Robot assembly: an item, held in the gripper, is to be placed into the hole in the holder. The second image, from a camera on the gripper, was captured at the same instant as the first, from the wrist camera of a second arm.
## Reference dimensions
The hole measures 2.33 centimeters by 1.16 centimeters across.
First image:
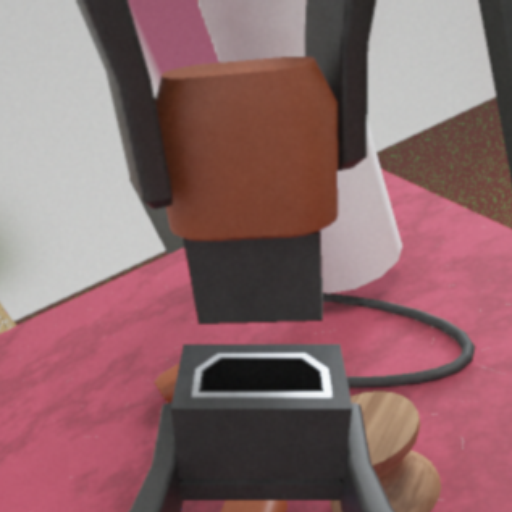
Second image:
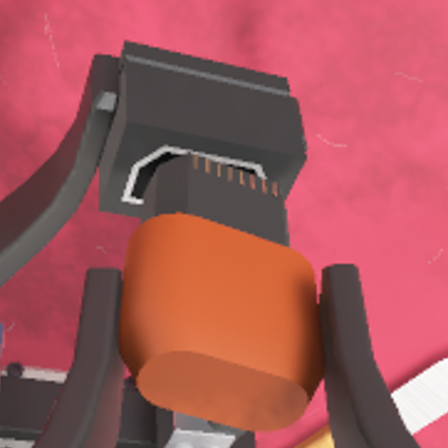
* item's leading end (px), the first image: (262, 308)
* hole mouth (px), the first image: (261, 374)
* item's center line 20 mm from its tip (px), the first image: (252, 205)
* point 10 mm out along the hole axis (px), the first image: (261, 329)
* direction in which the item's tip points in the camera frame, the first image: [0.09, 0.80, 0.59]
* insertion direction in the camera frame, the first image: [0.00, 0.79, 0.61]
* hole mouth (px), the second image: (201, 184)
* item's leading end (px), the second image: (220, 192)
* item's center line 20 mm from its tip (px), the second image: (222, 278)
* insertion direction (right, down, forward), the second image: [-0.08, -0.70, 0.71]
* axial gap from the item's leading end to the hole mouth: 10.2 mm
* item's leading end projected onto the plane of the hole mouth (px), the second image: (215, 153)
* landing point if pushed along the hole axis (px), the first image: (262, 352)
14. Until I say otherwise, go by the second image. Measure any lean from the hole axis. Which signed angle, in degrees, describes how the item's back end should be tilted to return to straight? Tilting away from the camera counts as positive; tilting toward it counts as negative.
+3°
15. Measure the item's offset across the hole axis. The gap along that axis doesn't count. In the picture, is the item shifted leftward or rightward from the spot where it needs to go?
It's shifted rightward.
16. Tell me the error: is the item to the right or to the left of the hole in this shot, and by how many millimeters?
To the right, 3.2 millimeters
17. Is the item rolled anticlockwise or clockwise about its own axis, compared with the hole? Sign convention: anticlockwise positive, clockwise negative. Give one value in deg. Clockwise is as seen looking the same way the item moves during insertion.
-6
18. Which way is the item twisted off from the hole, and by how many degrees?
Clockwise, 6°
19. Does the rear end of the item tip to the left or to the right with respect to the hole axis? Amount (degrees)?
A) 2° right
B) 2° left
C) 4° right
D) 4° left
D
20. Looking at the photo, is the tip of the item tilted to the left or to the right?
To the right.
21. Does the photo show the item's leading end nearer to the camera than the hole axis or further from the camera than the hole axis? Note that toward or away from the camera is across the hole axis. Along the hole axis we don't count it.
nearer
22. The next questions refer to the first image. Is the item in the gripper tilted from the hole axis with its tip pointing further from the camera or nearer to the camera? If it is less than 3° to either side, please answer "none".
none
